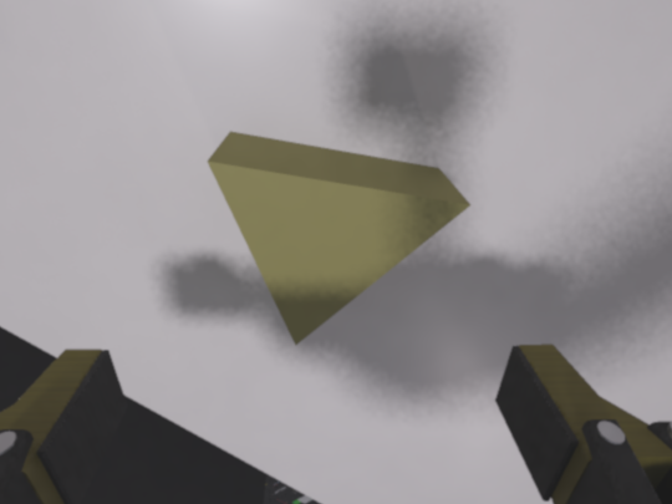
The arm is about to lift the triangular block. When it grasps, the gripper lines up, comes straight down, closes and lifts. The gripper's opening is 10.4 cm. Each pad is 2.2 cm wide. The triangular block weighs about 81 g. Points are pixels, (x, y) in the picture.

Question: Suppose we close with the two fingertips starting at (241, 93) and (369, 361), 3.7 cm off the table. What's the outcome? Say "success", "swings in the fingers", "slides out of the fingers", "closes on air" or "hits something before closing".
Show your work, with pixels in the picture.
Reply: Way in: clear.
Between the pads: nothing. They close 0.3 cm short of it.
Answer: closes on air
